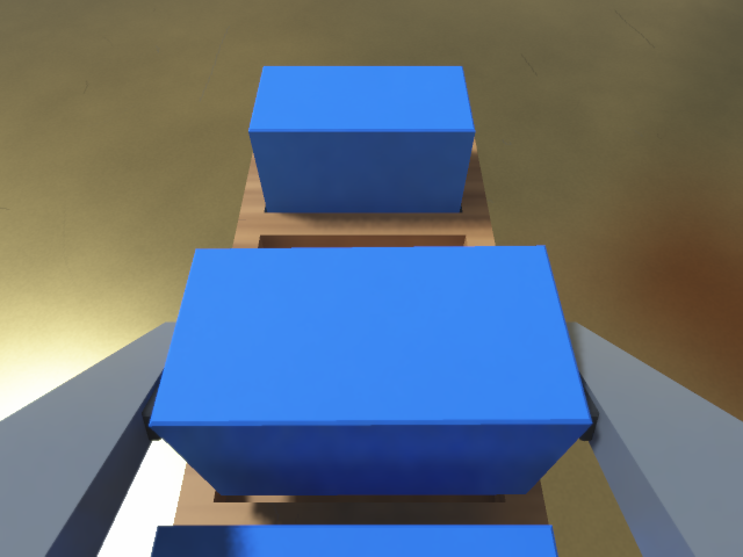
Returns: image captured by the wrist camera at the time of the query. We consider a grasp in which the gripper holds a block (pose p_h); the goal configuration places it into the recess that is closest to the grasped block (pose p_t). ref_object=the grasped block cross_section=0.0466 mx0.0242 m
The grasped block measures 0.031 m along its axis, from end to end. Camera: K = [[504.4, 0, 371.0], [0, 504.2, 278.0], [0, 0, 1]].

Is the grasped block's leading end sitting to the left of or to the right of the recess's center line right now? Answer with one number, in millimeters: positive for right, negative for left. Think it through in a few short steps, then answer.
Bottom at [372, 419], recess at [360, 425]
Gap along the axis ≈ 6.2 mm
Pushed straight in, it lands at [372, 432]
Its miss has a component of 12.2 px right
Scale that way ≈ 5.6 px/mm
Offset = 12.2 / 5.6 = 2.2 mm
So: 2.2
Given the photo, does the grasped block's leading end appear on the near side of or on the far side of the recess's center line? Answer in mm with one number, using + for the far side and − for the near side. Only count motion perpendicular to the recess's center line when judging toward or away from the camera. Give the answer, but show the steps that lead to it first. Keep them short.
Bottom at [372, 419], recess at [360, 425]
Gap along the axis ≈ 6.2 mm
Pushed straight in, it lands at [372, 432]
Its miss has a component of 6.6 px to the near side
Scale that way ≈ 5.49 px/mm
Offset = 6.6 / 5.49 = 1.2 mm
So: -1.2
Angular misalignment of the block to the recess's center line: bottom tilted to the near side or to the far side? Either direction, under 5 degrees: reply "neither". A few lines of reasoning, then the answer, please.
If it were straight, the block would be seen about 21° from end-on
It's seen about 21° from end-on
Its rear end leans 21 - 21 = 0°
So: neither
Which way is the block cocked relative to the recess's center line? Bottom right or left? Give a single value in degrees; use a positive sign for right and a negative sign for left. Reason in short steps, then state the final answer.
Bottom at [372, 419]
30 mm back along its center line: [369, 327]
If it were straight, that would be at [373, 326]
The difference has a component of 3.7 px left
At about 8.33 px/mm, that's 3.7 / 8.33 = 0.4 mm
Its rear end leans asin(0.4 / 30) = 1° that way, so its bottom points right
So: 1
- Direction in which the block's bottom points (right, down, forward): [0.01, 0.59, 0.81]
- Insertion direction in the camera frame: [0.00, 0.60, 0.80]
